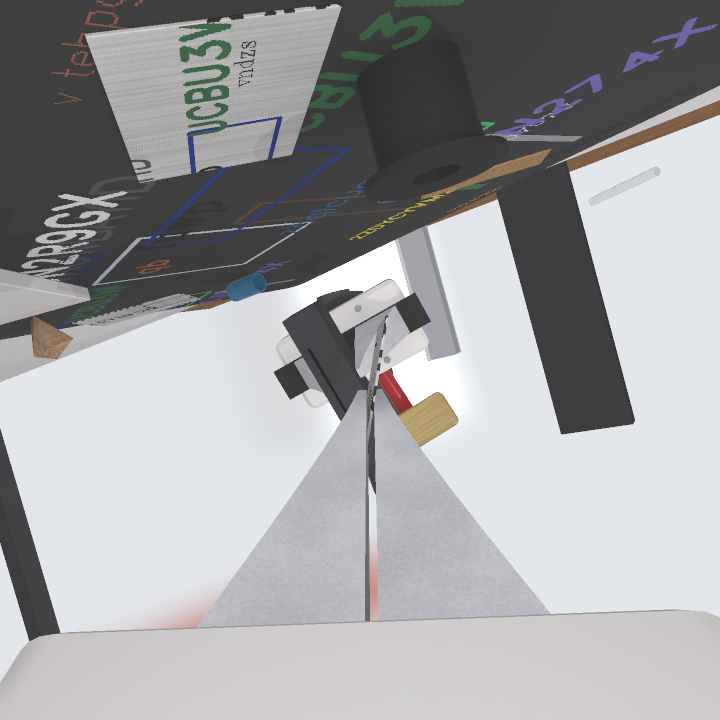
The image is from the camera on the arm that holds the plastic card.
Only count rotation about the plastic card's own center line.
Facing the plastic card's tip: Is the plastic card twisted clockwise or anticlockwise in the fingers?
Anticlockwise
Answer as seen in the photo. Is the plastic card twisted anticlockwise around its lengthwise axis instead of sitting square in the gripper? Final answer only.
No
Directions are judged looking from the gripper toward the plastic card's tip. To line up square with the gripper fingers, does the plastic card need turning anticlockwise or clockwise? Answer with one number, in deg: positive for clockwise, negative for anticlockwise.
-12
